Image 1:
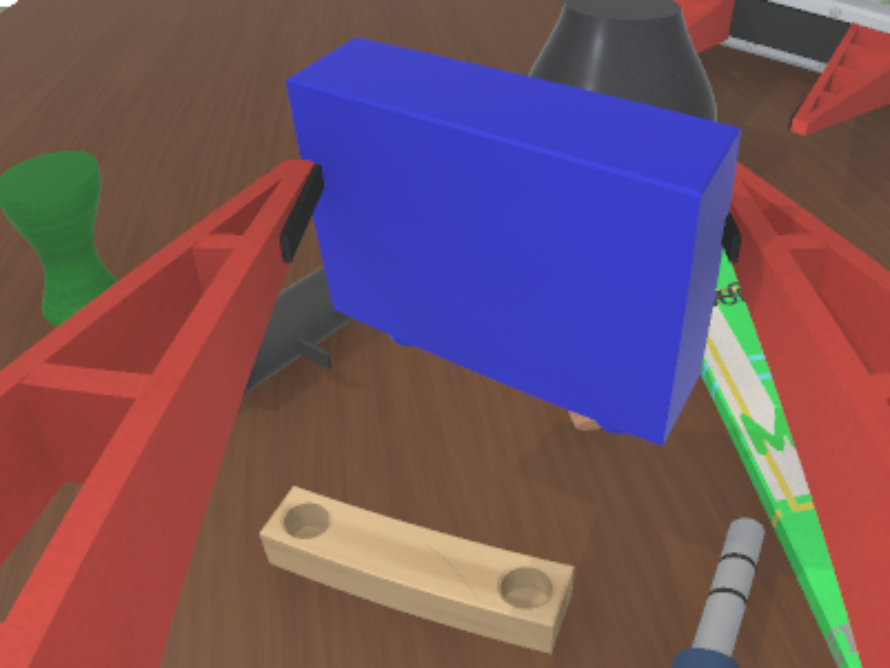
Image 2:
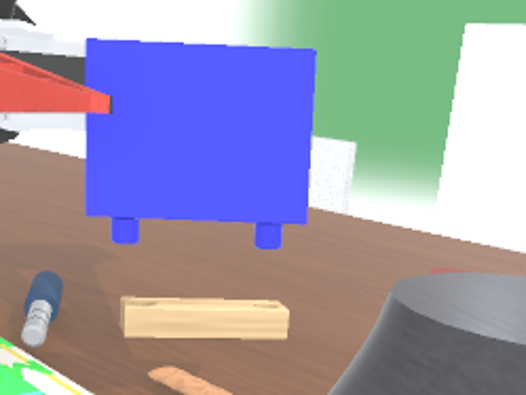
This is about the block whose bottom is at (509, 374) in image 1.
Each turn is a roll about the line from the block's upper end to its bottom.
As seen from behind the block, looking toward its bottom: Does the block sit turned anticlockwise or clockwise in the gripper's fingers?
clockwise
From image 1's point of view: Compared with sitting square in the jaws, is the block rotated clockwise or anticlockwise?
clockwise
